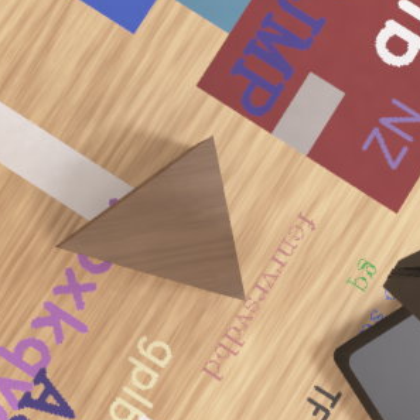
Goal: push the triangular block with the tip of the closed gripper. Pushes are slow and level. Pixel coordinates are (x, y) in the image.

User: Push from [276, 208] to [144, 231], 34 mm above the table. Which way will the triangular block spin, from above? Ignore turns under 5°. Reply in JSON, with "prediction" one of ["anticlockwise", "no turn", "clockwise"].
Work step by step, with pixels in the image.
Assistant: In the image, it goes mostly left.
The center of mass is at [163, 228]. Projected to the push's height, it's at [169, 227].
The push's line passes through the center of mass.
Pushing left, through the center of mass, slides it with almost no turn.
Answer: {"prediction": "no turn"}
